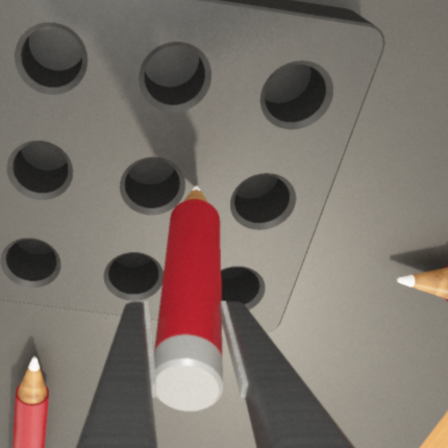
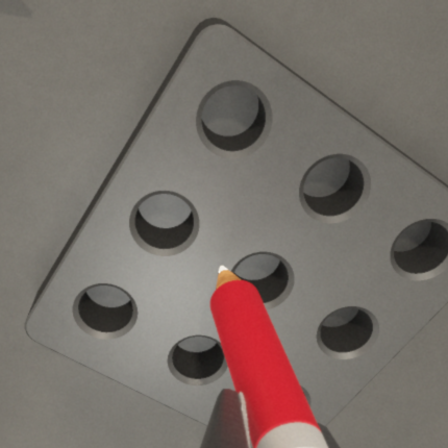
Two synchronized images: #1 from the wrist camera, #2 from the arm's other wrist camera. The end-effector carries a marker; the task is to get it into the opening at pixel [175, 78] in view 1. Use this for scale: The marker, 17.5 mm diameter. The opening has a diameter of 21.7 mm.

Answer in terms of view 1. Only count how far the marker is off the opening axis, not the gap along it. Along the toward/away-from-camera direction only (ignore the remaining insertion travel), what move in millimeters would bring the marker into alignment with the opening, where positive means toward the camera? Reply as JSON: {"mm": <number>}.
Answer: {"mm": 44.5}
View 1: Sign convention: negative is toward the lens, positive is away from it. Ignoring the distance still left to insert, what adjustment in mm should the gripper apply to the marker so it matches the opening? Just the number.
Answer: -44.5
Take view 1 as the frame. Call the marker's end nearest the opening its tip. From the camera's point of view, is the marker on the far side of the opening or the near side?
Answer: The far side
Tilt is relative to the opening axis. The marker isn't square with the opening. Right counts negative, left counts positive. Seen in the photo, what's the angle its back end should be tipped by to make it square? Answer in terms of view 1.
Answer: -7°
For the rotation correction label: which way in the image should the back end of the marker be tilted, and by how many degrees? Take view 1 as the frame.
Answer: Right, 7°
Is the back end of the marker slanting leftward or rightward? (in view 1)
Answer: It slants leftward.
